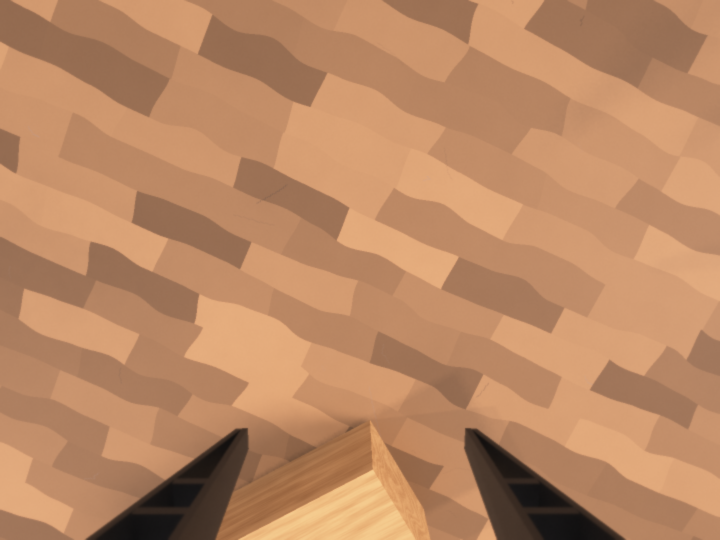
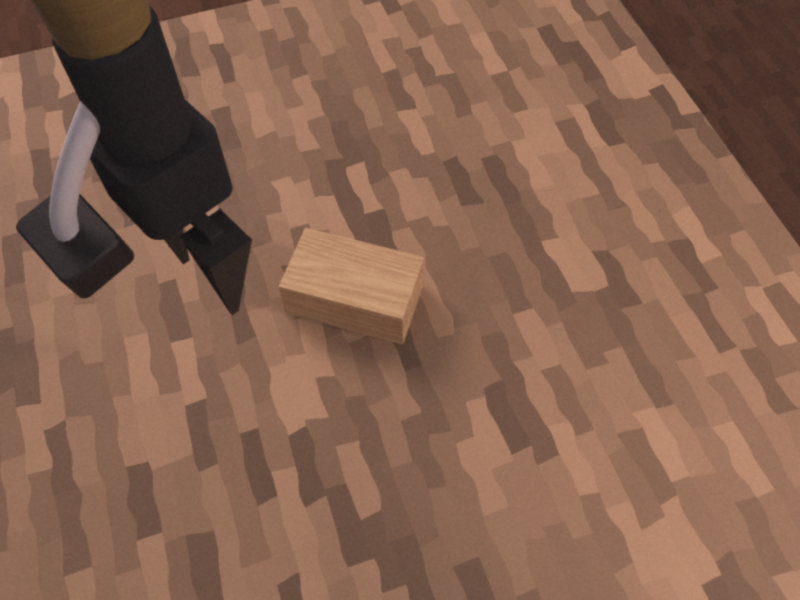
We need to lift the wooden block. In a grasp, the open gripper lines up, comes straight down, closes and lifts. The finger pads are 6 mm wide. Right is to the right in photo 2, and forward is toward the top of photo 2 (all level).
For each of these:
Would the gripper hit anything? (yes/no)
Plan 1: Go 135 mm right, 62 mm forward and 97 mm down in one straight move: yes
